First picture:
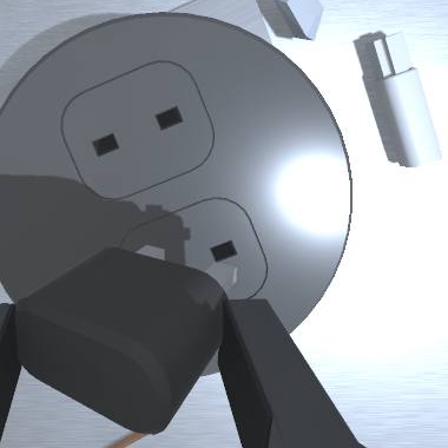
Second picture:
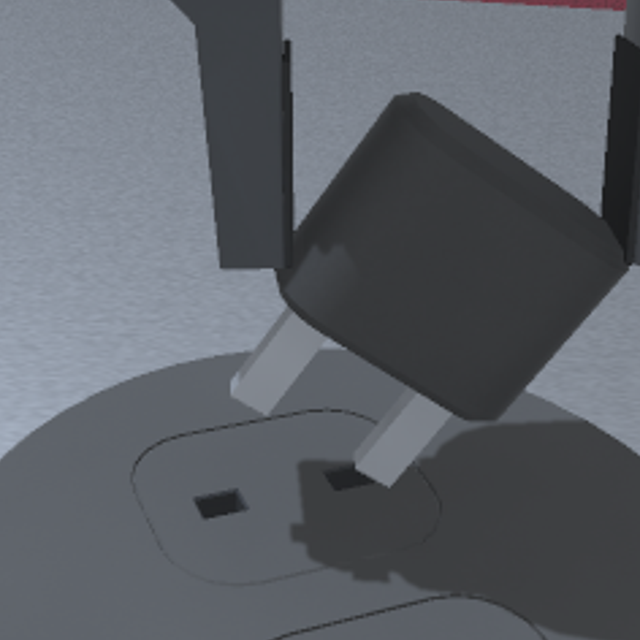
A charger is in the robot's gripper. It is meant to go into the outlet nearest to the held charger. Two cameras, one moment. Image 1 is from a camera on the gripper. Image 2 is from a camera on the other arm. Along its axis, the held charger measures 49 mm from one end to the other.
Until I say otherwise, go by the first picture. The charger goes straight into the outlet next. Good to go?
Not yet. Tilt the charger's back end 31.2° right, pivoting on its tip. Roll it 23.4° counterclockwise, as seen from its back end. Move the charger 0.6 mm right and 6.9 mm to the far side. Then guide it straight in.
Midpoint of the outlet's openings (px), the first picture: [192, 263]
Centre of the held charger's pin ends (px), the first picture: [189, 261]
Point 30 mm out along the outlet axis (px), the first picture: [202, 305]
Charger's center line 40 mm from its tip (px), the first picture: [104, 339]
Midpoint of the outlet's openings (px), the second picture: [286, 489]
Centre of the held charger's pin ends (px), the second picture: [309, 437]
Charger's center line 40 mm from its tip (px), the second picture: [478, 226]
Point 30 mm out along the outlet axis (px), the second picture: [301, 331]
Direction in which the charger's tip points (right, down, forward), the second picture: [-0.57, 0.73, 0.38]
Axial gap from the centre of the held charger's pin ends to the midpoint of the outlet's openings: 15.8 mm
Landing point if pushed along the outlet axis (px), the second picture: [300, 518]
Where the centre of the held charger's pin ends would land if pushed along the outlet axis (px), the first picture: [185, 243]
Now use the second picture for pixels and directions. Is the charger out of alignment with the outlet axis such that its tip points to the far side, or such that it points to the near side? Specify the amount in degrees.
Near side, 9.8°
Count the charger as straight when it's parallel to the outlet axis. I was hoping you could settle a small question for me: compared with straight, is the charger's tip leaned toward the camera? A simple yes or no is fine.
Yes
